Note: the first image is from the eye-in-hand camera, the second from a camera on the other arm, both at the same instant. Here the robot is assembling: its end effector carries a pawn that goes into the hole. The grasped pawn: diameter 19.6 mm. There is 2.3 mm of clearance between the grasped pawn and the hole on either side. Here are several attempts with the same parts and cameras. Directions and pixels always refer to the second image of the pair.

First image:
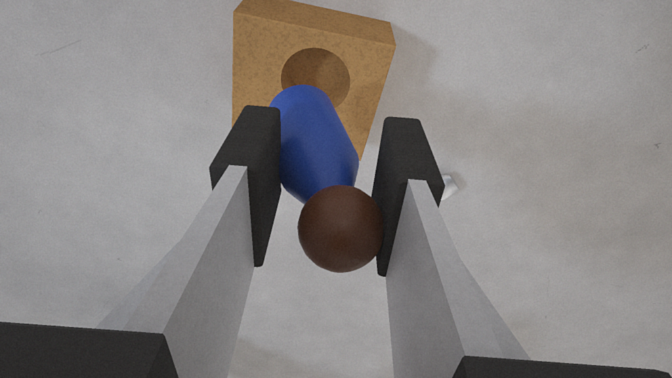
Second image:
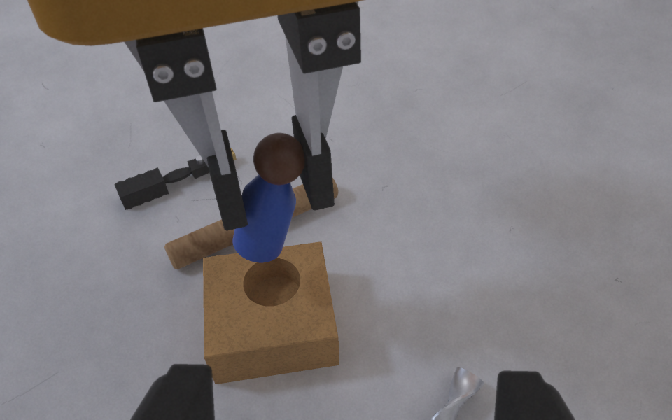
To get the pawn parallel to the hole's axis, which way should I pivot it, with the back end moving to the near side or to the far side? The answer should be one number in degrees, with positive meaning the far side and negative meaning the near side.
-1

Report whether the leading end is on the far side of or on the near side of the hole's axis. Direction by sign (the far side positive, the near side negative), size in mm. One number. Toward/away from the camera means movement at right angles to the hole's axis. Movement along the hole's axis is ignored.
+2

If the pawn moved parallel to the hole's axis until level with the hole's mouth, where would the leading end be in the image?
(265, 279)

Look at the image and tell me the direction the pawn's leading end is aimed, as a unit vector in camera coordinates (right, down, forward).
[-0.26, 0.68, 0.69]

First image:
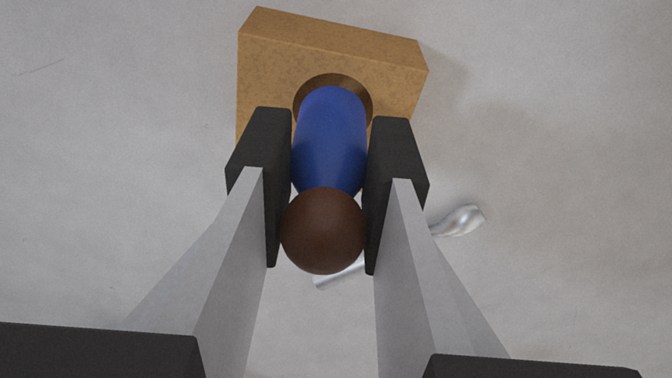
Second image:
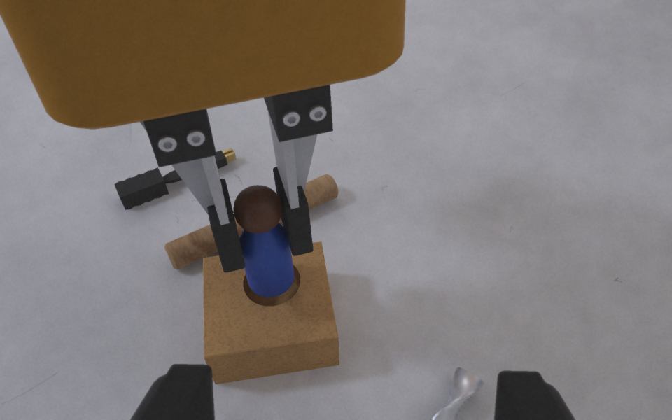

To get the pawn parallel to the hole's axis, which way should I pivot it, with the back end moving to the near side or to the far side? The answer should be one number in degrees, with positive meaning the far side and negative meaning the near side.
0

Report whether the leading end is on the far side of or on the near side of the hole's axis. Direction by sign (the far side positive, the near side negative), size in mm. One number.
0

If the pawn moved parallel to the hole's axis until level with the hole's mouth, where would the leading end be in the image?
(271, 281)

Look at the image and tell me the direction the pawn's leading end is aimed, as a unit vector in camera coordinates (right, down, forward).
[0.02, 0.64, 0.76]

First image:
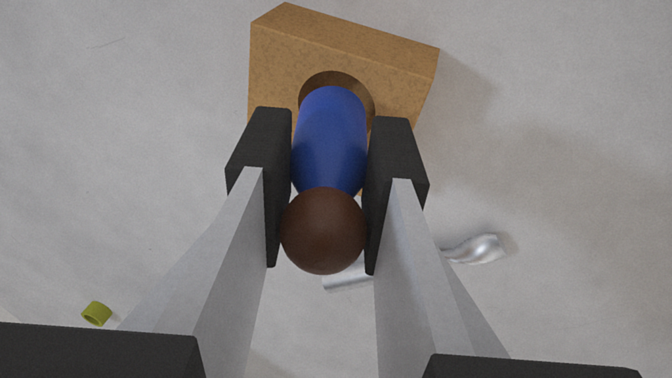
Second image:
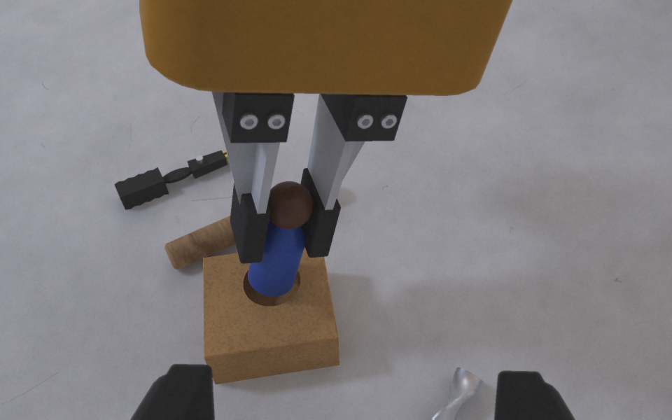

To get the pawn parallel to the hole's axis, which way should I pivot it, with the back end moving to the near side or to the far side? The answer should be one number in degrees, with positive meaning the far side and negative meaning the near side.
0

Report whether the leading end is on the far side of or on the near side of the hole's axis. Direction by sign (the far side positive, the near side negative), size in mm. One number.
0

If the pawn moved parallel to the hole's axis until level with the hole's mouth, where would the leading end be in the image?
(271, 282)

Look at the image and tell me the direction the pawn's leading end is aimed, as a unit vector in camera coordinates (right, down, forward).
[-0.22, 0.67, 0.70]

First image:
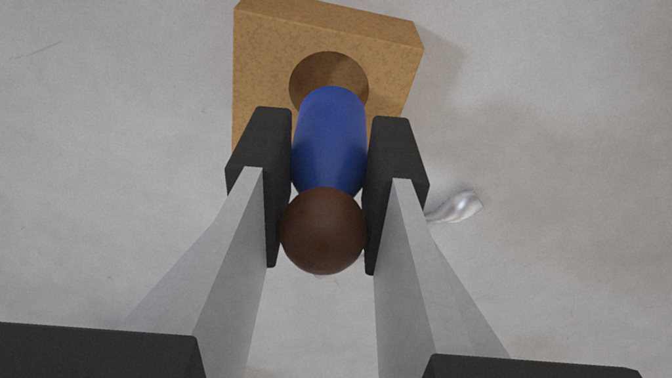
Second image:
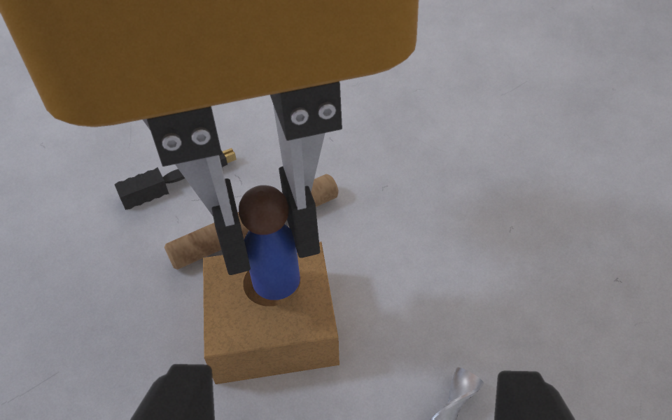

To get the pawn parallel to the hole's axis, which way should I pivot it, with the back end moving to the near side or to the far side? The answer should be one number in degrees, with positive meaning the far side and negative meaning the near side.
0

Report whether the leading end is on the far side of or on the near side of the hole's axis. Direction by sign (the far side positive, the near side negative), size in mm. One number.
-4

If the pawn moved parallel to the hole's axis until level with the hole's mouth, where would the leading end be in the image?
(277, 289)

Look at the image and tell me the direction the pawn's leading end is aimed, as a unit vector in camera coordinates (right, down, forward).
[0.02, 0.64, 0.77]

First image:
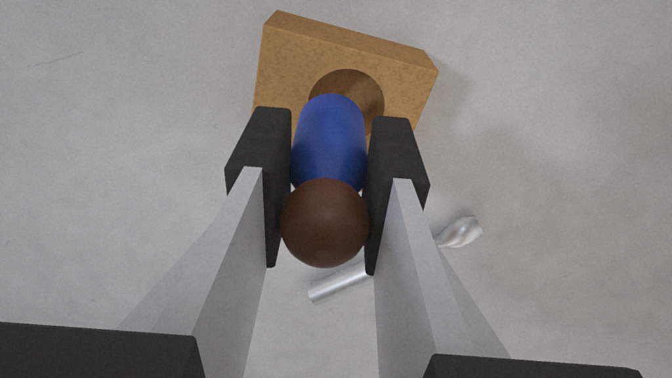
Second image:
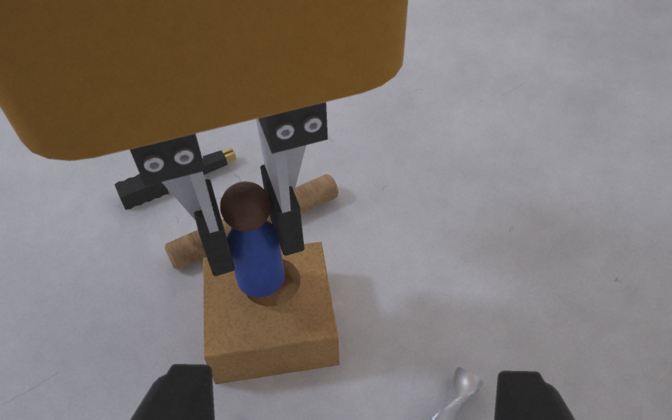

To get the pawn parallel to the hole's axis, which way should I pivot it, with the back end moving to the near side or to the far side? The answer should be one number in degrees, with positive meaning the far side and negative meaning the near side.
0

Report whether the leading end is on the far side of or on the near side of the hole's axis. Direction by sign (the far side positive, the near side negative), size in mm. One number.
-3

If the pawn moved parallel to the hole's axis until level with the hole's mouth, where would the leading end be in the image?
(263, 288)

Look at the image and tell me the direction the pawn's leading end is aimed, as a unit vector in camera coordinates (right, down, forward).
[0.02, 0.64, 0.76]
